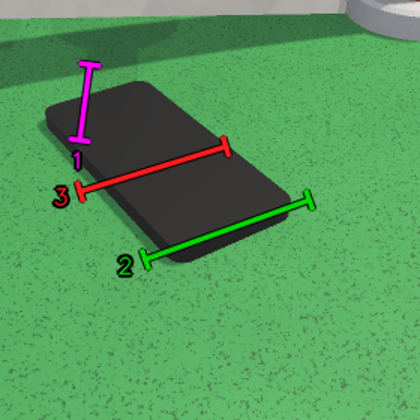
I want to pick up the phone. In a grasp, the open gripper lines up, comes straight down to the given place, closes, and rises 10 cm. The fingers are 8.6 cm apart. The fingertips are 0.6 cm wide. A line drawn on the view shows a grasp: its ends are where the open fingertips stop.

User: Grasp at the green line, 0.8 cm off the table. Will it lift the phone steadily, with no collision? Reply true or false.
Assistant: false
